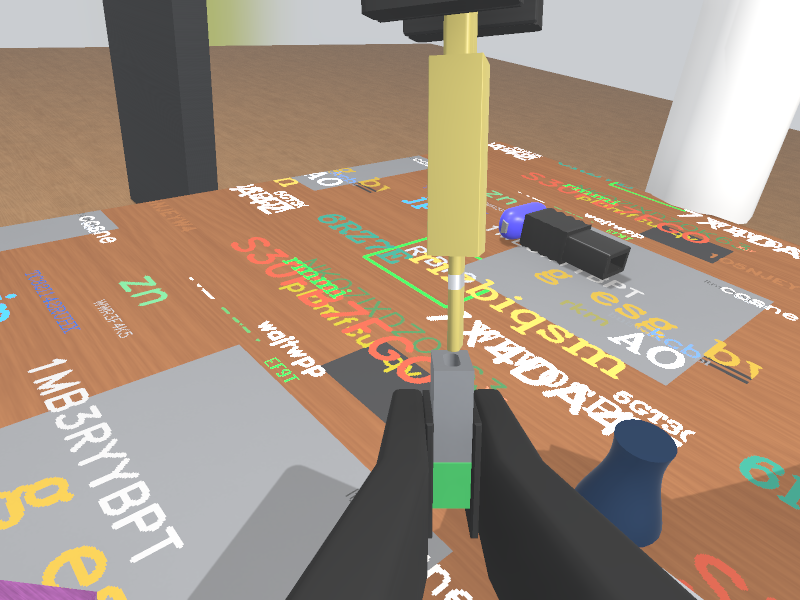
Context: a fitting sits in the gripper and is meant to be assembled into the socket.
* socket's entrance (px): x=451, y=359
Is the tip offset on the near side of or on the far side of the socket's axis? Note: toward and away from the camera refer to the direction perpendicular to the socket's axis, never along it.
near side
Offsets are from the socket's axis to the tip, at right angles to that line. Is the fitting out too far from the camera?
No
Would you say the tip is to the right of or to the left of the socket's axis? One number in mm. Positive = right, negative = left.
0.5
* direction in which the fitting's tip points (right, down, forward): [0.00, 0.98, 0.18]
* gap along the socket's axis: 3.2 mm
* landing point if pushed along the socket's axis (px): x=454, y=367
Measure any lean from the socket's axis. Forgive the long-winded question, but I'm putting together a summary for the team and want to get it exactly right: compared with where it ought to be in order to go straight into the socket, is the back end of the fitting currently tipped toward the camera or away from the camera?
Away
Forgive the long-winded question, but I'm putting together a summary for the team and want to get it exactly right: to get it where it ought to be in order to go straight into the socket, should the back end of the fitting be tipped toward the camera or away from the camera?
Toward
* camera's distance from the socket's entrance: 9.6 cm
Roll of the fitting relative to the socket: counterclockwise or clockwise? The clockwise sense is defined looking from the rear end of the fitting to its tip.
clockwise
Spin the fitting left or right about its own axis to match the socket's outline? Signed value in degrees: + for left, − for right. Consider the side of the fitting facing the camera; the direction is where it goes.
-15
